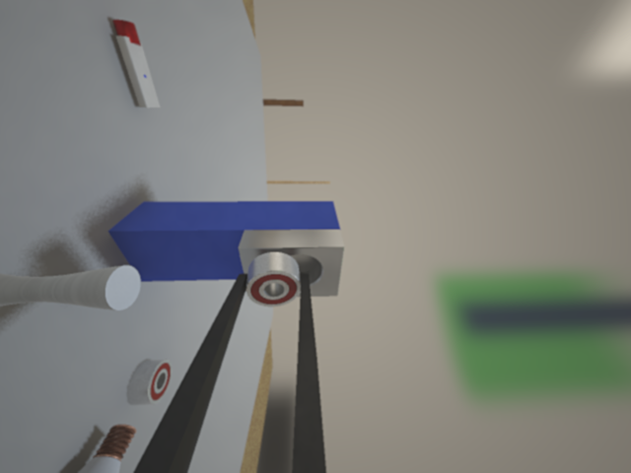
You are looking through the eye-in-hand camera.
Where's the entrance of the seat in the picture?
(299, 272)
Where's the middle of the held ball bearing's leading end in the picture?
(273, 271)
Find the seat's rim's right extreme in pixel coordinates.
(322, 273)
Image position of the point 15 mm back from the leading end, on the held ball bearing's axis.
(274, 288)
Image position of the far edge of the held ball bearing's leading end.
(273, 287)
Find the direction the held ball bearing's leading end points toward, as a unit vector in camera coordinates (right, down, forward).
[-0.16, -0.59, 0.79]
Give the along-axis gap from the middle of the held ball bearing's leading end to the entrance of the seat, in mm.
12.0 mm
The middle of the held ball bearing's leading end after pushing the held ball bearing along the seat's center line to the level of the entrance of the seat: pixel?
(275, 259)
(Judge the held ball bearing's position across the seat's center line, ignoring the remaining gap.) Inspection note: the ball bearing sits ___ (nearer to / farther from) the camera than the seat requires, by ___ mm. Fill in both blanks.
Nearer to, 12.2 mm
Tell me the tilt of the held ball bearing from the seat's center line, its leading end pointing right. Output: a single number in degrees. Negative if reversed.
-6
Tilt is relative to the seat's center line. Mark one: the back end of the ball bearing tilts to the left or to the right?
right
